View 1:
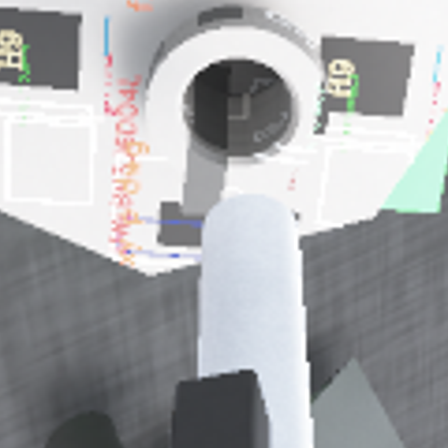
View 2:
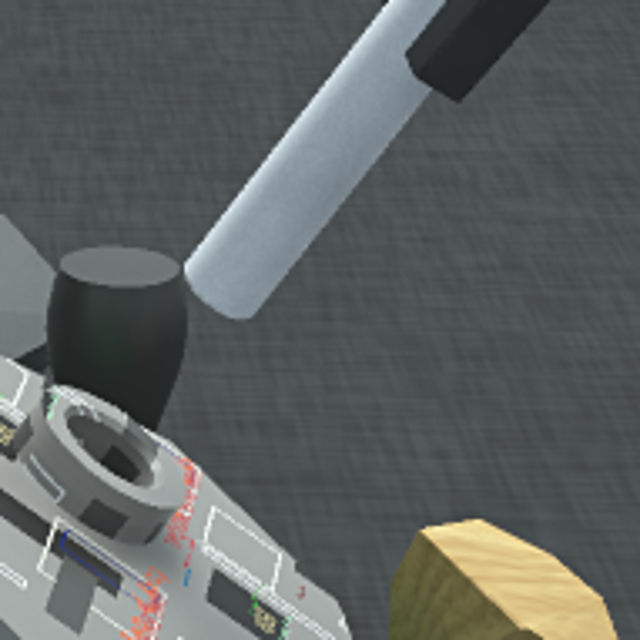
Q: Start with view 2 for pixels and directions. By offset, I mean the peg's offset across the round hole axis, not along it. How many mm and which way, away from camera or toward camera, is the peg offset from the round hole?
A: 3 mm away from the camera.

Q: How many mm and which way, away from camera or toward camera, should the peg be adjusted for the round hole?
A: 3 mm toward the camera.

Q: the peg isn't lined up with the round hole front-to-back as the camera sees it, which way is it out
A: back, away from the camera

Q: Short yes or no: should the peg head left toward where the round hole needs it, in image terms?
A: No

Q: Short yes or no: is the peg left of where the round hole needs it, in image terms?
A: Yes

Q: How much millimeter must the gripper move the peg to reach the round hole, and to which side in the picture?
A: 3 mm to the right
